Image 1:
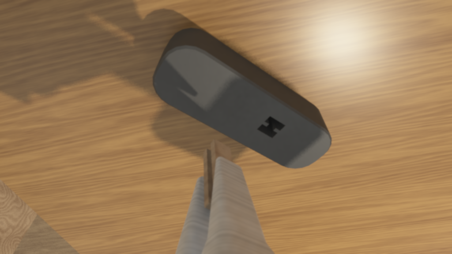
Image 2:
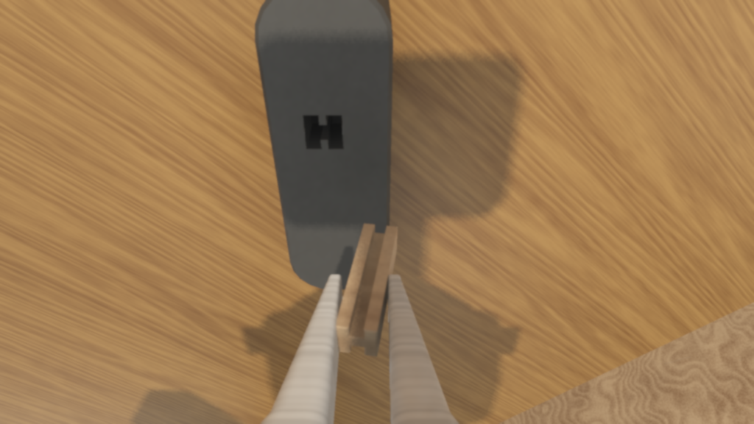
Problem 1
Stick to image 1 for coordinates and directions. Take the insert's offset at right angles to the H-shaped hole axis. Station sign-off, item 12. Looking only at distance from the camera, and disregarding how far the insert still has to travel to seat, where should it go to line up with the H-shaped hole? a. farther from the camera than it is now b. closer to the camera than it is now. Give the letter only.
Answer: a

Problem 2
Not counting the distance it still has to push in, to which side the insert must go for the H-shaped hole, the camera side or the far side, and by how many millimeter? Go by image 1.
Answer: To the far side, 2.6 mm.

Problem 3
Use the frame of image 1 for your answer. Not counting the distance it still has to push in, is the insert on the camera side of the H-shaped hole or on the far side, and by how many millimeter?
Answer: On the camera side, 2.6 mm.

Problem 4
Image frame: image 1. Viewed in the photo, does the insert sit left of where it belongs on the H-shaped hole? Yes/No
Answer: Yes

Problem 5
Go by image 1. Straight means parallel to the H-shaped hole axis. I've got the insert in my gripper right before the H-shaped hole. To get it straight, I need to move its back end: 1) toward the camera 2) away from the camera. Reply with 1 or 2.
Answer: 2

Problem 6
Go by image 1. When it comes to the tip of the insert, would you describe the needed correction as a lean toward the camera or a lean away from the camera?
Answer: Toward

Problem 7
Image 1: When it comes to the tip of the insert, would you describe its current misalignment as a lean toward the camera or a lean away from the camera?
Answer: Away

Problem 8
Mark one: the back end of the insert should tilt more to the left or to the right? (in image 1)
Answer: left

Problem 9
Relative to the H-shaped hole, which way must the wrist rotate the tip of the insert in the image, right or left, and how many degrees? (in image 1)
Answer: Right, 5 degrees

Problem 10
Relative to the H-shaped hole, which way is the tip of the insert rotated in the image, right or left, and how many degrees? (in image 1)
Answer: Left, 5 degrees
